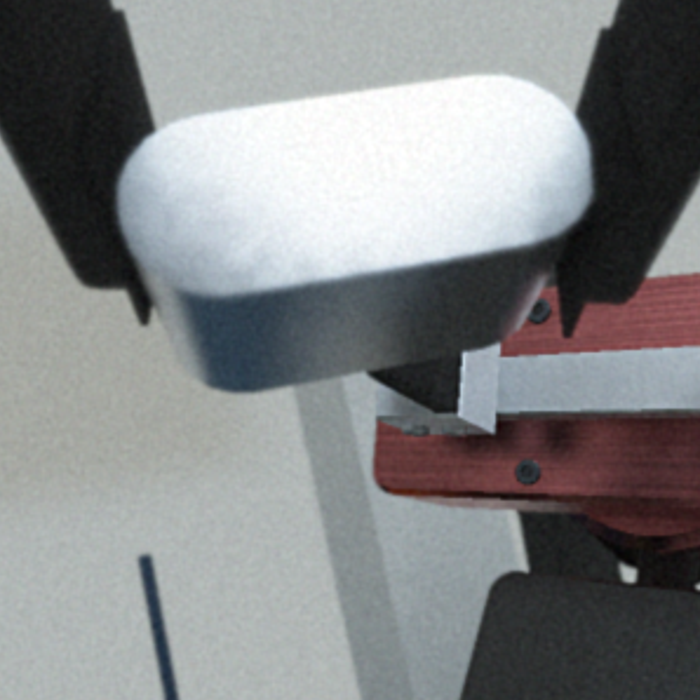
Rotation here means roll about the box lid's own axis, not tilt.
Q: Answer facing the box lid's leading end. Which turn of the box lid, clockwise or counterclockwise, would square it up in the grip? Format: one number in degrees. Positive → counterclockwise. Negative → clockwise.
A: +14.6
